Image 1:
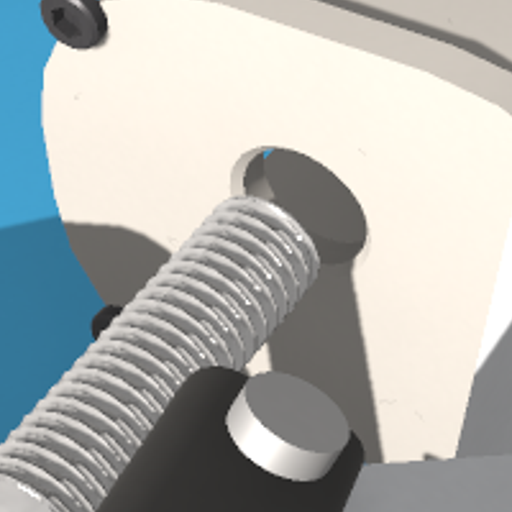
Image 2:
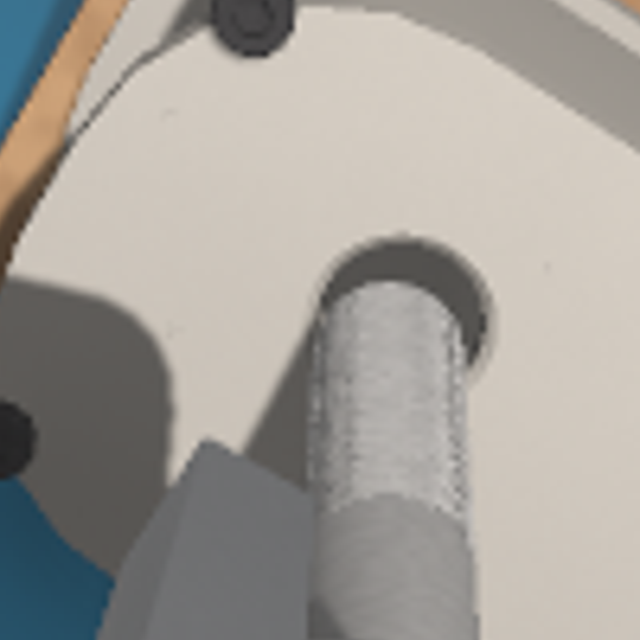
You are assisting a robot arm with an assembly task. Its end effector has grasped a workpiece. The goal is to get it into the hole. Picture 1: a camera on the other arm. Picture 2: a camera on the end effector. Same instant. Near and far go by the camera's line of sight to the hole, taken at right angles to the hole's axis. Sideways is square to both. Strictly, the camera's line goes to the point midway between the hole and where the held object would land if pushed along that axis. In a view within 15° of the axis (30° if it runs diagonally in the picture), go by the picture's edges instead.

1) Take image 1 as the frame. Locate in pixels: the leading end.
[267, 242]
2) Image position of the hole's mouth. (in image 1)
[299, 213]
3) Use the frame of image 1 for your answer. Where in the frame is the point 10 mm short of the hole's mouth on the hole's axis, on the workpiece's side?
[232, 288]
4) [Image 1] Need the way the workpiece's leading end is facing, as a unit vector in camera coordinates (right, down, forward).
[0.39, -0.61, 0.69]
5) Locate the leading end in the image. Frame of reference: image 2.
[388, 348]
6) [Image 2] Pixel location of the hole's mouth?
[400, 327]
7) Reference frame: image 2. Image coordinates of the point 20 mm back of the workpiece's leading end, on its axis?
[388, 474]
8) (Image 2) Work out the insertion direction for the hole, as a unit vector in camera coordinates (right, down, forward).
[0.01, -0.49, 0.87]
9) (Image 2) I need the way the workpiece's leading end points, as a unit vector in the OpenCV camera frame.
[-0.01, -0.50, 0.86]
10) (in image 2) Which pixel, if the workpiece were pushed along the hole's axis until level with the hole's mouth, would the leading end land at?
[389, 327]
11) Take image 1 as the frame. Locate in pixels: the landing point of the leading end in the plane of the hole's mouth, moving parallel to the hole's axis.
[292, 214]
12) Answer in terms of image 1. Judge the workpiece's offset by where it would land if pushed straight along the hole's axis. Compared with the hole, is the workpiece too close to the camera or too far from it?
Too far
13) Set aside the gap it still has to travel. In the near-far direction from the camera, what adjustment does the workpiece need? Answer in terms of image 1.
Move it nearer the camera.
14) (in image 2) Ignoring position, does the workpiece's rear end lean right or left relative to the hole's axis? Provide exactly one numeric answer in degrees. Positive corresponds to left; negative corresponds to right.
-1
